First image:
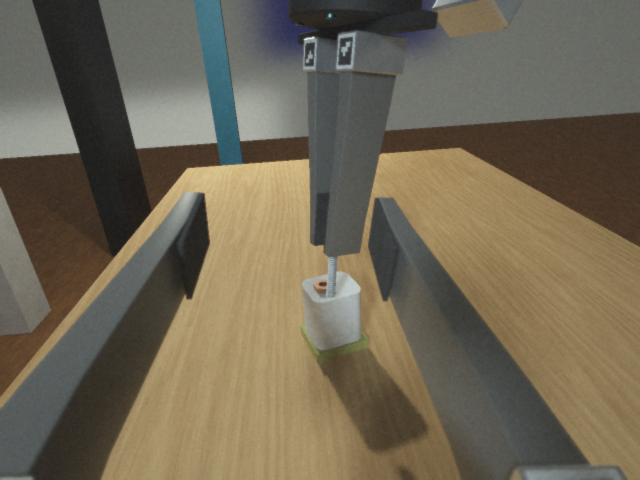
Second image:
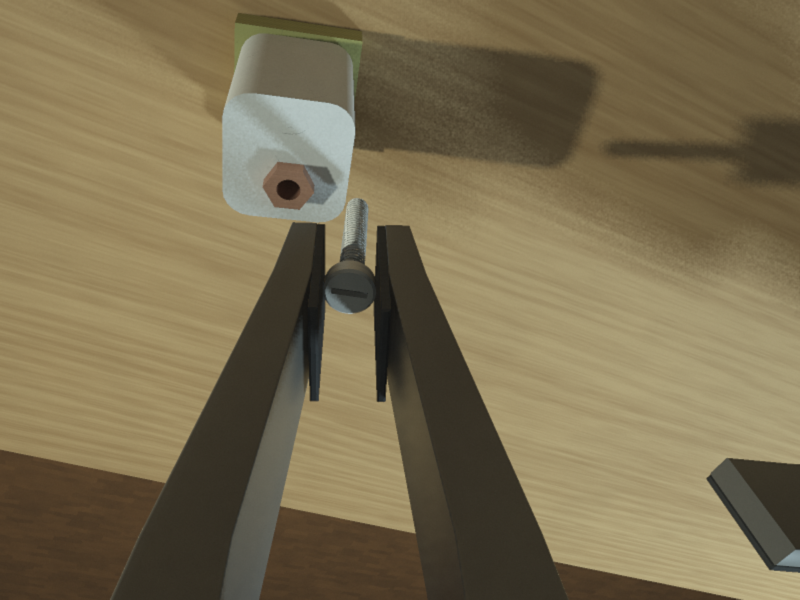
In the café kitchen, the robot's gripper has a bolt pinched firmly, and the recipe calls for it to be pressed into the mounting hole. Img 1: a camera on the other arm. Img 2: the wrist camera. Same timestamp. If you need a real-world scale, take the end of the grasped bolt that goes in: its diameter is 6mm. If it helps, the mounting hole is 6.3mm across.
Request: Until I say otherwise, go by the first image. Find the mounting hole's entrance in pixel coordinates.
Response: [323, 284]

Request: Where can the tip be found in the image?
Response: [330, 296]

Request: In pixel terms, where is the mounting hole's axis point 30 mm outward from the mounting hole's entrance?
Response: [320, 245]

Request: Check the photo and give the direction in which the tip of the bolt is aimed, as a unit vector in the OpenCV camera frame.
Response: [-0.05, 0.95, 0.31]

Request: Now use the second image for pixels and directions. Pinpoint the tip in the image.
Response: [357, 207]

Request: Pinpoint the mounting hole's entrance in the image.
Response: [288, 190]

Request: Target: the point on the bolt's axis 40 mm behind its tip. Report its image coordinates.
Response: [350, 284]

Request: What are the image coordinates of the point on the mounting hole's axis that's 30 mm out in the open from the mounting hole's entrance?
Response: [280, 259]

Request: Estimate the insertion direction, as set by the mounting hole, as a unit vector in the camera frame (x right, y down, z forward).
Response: [-0.06, -0.66, 0.75]

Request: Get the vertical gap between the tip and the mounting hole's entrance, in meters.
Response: 0.0016 m

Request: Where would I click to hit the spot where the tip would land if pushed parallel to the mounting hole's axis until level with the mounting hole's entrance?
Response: [357, 204]

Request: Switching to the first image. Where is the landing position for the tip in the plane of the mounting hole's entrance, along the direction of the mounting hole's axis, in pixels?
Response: [330, 298]

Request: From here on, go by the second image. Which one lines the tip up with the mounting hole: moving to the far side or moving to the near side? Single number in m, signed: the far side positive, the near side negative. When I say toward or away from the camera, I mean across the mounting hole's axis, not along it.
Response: -0.0033

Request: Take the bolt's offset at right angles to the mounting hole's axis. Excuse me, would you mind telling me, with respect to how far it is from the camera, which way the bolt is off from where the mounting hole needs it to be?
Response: Too far from the camera

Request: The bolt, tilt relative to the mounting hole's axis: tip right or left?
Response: Right

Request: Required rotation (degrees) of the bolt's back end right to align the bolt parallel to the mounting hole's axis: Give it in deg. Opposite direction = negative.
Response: 4

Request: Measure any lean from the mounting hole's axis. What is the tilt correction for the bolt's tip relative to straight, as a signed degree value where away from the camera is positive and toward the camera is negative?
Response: -9°
